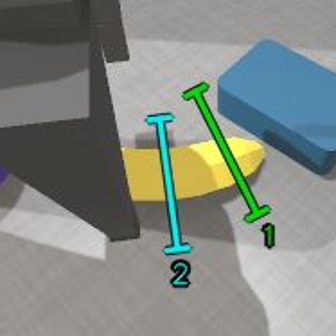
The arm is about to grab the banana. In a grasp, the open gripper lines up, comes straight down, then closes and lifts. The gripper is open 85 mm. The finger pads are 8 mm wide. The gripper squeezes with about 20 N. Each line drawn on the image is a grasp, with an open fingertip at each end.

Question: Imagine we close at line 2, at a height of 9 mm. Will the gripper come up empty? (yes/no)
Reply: no
